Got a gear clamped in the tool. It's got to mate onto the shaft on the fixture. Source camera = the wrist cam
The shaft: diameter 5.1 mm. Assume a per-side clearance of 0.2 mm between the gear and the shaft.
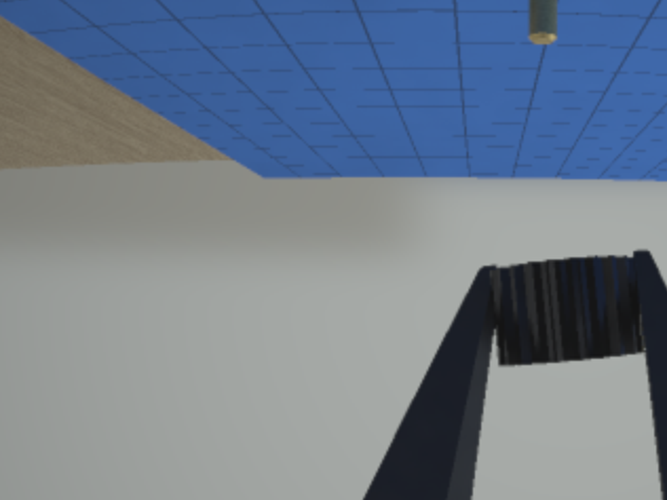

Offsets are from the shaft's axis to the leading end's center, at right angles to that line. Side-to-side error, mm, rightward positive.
4 mm

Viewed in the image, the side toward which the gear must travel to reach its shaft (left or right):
Left

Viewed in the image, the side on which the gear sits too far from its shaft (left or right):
Right

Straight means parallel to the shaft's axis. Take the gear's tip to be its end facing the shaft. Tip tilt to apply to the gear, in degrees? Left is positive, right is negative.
-5°

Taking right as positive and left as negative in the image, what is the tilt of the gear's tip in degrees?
-5°

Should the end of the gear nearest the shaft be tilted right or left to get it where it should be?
right

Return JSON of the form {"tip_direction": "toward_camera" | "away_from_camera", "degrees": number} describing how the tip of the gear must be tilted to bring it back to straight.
{"tip_direction": "toward_camera", "degrees": 2}
